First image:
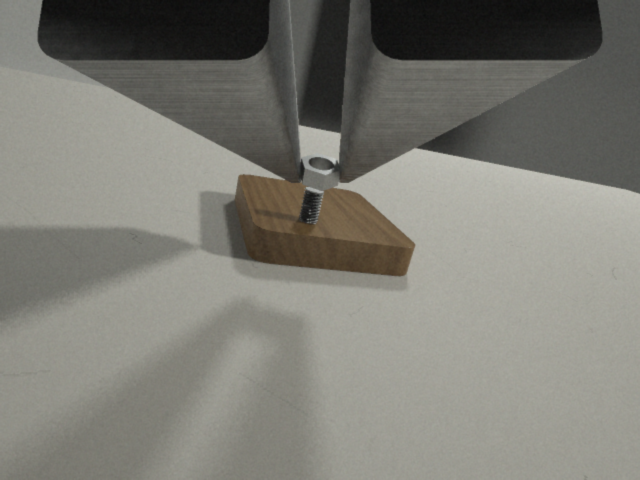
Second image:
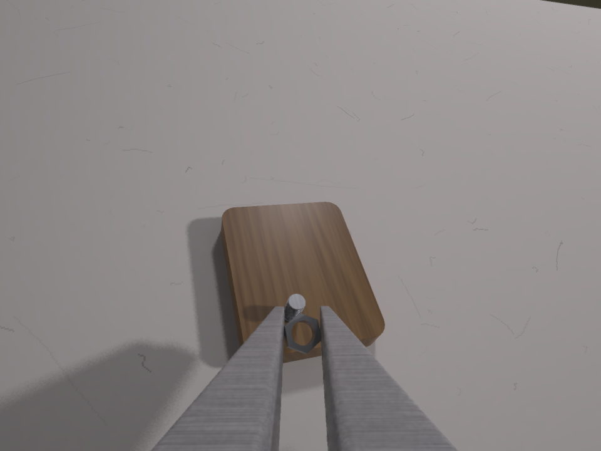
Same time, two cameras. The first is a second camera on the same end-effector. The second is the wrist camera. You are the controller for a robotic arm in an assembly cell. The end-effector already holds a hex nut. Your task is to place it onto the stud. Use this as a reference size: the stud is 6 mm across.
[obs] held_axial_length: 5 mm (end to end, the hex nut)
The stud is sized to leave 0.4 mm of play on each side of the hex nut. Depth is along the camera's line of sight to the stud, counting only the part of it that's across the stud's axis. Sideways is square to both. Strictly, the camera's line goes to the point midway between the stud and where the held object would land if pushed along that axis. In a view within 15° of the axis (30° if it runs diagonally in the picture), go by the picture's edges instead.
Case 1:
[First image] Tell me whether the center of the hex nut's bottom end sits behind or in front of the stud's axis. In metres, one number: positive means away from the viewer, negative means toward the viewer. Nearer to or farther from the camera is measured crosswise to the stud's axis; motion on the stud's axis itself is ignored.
-0.013
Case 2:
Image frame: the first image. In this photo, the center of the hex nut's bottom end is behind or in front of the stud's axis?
In front
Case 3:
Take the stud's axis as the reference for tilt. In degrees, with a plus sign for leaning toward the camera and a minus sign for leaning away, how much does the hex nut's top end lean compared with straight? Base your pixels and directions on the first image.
+19°
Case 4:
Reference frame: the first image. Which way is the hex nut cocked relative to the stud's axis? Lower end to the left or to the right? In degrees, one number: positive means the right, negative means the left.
2
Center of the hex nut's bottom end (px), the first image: (318, 180)
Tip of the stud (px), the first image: (314, 189)
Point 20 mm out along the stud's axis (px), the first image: (329, 122)
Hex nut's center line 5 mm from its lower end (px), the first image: (321, 163)
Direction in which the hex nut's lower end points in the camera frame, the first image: [-0.16, 0.77, 0.62]
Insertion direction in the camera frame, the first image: [-0.22, 0.92, 0.33]
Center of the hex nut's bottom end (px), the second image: (300, 334)
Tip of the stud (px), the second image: (297, 301)
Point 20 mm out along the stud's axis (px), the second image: (311, 269)
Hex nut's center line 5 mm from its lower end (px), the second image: (303, 332)
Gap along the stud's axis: 0.006 m
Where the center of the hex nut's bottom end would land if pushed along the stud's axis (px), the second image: (296, 341)
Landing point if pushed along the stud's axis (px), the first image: (313, 201)
